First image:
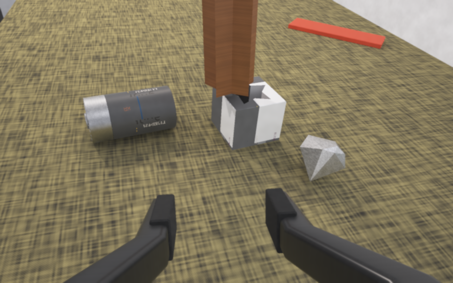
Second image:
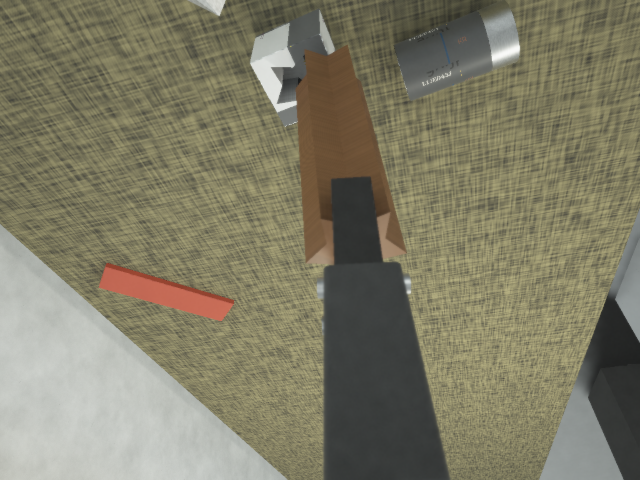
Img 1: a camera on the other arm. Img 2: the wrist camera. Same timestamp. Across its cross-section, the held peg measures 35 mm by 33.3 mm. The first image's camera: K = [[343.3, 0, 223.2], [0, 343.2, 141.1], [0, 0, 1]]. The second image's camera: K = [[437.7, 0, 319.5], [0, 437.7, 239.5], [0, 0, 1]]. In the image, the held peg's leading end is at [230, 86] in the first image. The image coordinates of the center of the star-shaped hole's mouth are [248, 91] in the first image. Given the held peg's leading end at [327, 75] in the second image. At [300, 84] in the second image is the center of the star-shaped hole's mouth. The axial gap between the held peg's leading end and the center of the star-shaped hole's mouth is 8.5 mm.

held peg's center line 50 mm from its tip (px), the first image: [231, 14]
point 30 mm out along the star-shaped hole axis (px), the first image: [252, 53]
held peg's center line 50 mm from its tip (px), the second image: [336, 128]
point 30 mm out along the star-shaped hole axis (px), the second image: [299, 113]
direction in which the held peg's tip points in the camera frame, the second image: [-0.07, -0.73, 0.68]
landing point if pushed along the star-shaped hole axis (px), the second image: [327, 67]
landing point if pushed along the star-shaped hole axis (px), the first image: [229, 97]
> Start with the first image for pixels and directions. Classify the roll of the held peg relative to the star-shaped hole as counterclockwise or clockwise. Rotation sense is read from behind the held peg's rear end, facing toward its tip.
clockwise
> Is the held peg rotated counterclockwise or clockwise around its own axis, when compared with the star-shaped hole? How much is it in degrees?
clockwise, 18 degrees
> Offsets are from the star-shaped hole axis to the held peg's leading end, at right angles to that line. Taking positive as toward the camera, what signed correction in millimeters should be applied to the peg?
-11 mm
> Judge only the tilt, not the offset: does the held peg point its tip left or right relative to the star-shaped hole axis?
right
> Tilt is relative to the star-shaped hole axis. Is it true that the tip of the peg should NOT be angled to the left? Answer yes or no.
no
